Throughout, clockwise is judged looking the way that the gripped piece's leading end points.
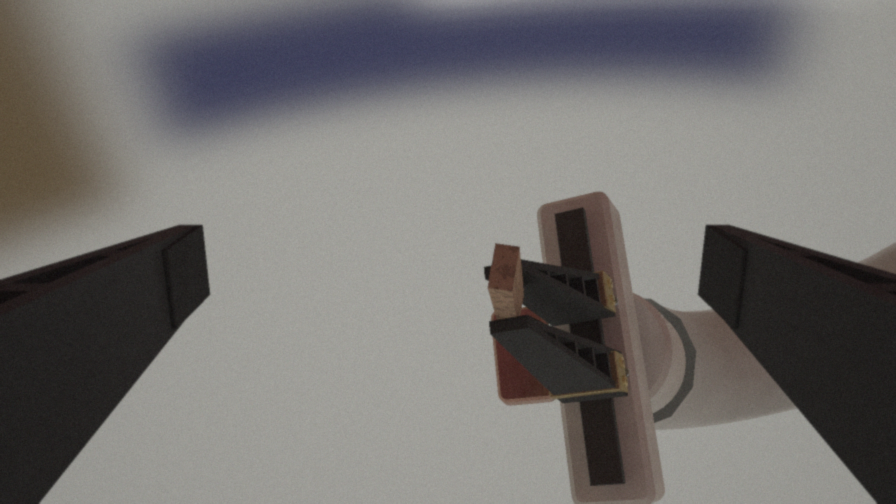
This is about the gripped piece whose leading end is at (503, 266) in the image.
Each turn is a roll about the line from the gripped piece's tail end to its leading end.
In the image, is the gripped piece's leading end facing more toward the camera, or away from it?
toward
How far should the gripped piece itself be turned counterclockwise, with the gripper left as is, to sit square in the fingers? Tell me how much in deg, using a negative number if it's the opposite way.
-15
